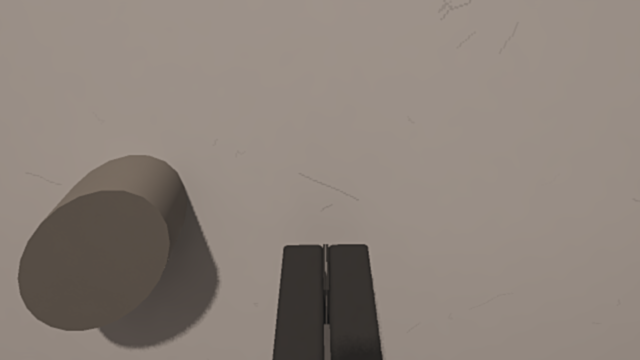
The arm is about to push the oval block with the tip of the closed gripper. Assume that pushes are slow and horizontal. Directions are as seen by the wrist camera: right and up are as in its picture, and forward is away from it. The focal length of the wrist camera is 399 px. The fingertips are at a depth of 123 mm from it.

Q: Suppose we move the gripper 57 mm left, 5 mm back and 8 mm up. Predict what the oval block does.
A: It slides, and turns counterclockwise by about 25° (seen from above).

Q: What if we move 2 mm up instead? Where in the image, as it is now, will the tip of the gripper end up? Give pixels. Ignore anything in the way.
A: (325, 254)

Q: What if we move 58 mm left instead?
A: (137, 262)
